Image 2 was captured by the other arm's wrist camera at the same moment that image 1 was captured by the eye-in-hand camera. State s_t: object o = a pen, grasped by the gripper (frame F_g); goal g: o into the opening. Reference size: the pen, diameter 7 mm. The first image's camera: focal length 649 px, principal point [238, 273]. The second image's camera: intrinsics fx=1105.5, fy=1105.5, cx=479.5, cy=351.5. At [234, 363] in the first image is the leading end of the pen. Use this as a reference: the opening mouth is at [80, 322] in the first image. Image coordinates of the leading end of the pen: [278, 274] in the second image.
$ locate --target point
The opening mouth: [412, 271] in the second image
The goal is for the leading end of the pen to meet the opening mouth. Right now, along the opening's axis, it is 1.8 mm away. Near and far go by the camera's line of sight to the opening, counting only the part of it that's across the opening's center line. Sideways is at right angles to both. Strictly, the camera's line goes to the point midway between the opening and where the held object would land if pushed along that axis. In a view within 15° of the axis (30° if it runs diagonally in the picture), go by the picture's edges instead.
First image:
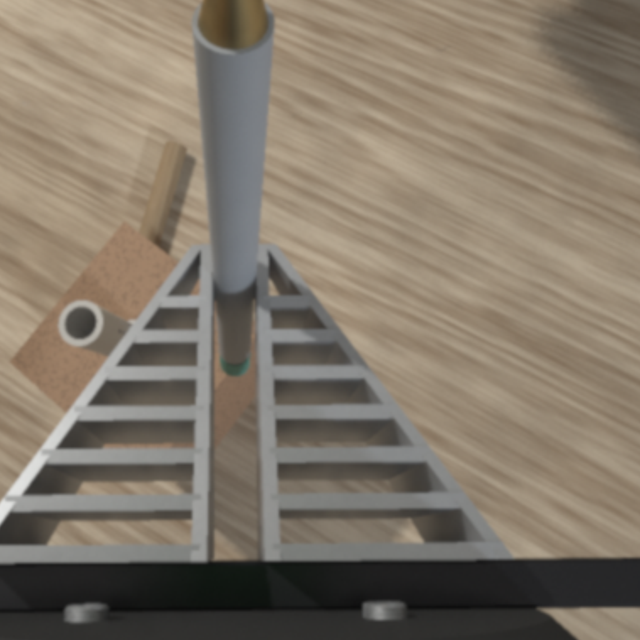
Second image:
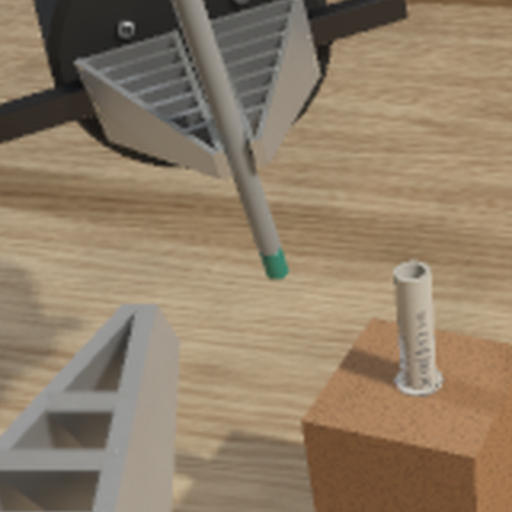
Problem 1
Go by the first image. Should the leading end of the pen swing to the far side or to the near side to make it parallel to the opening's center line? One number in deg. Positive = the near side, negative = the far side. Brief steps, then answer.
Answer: Leading end at [234, 363]
50 mm back along its center line: [234, 280]
If it were straight, that would be at [188, 332]
The difference has a component of 16.5 px to the near side
At about 5.99 px/mm, that's 16.5 / 5.99 = 2.8 mm
Its rear end leans asin(2.8 / 50) = 3° that way, so its leading end points to the far side
=> 3
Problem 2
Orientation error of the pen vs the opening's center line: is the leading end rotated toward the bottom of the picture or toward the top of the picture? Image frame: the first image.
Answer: Down
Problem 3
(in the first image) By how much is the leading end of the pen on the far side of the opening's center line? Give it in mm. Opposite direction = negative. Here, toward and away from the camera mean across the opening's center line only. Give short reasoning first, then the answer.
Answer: The first image: leading end at [234, 363], opening at [80, 322]
The second image: leading end at [278, 274], opening at [412, 271]
Let g be the gap along the axis, d the offset away from the first image's camera, and s the offset downward in the first image
s ≈ -7.5 mm
In the first image it looks -36.2 mm out along the axis: 0.4 g + 0.91 d + 0.05 s = -36.2
In the second image it looks 1.5 mm out along the axis: 0.84 g - 0.1 d + 0.54 s = 1.5
Solving: g = 1.8 mm, d = -40.2 mm
=> -40.2
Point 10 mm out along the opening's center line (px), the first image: [64, 316]
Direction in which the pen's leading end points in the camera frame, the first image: [0.00, 0.40, 0.92]
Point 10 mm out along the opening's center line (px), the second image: [410, 243]
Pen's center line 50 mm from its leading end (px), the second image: [235, 145]
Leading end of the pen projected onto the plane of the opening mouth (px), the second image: [279, 279]
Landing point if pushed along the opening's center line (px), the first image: [236, 364]
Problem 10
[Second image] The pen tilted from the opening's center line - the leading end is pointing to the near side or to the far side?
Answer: Far side
